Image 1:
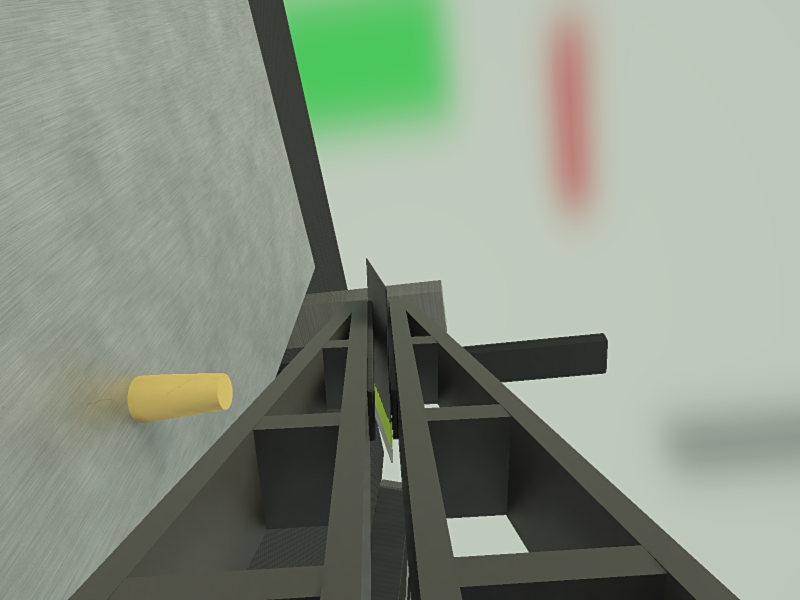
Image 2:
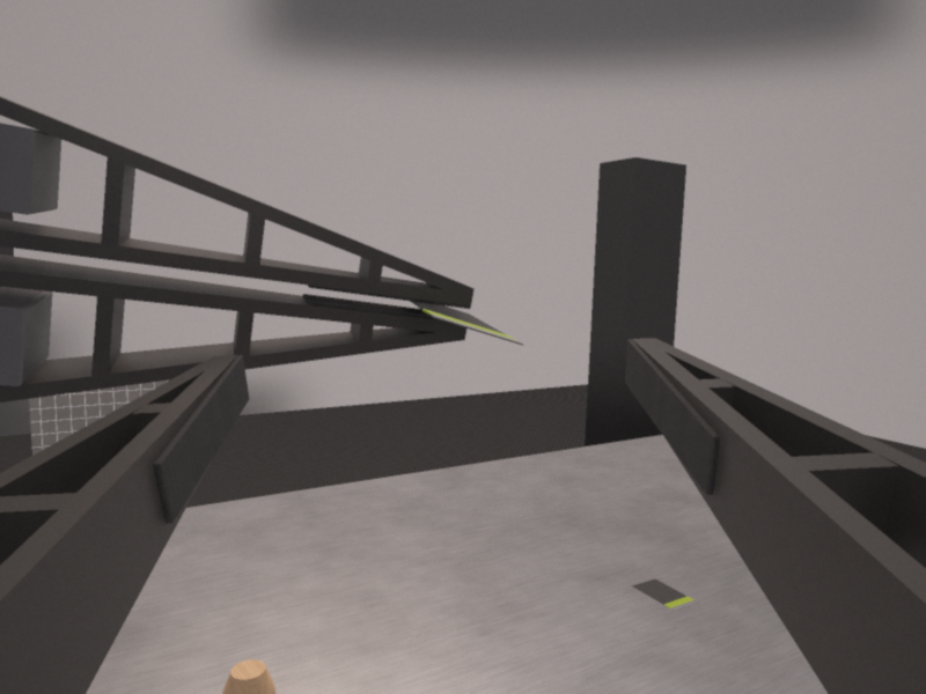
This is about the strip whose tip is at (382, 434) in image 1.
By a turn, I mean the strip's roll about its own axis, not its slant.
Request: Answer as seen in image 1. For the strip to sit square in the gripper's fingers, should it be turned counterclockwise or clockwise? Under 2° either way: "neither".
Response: Clockwise
